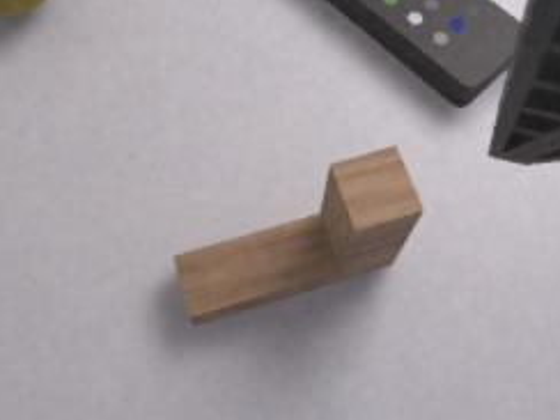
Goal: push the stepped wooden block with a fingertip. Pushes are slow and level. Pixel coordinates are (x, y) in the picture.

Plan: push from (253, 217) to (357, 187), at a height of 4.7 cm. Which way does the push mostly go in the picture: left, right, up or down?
right

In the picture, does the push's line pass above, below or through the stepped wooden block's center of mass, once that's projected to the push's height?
Above it

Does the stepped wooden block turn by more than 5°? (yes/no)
yes
